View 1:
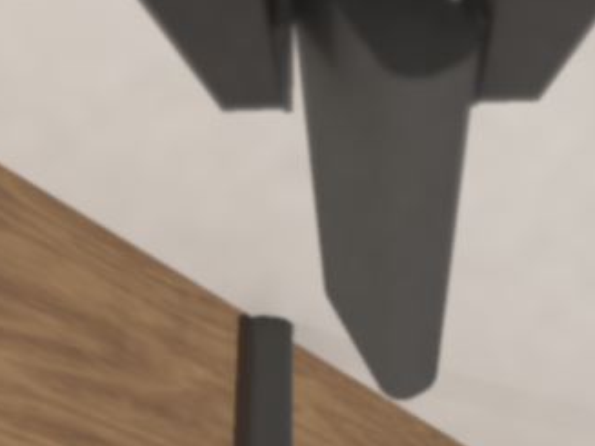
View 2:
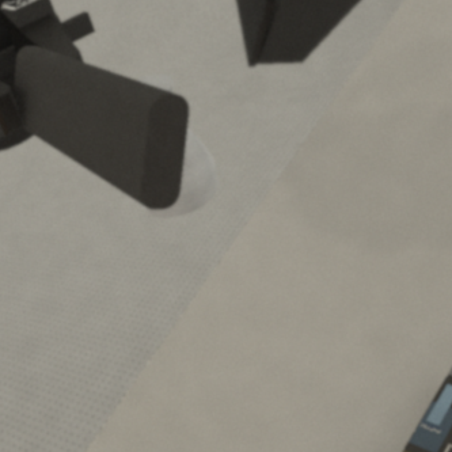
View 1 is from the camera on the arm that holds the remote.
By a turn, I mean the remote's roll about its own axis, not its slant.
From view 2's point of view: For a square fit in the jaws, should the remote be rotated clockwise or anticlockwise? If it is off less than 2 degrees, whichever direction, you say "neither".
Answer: anticlockwise

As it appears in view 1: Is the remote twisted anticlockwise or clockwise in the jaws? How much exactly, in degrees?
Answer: 27.4 degrees anticlockwise
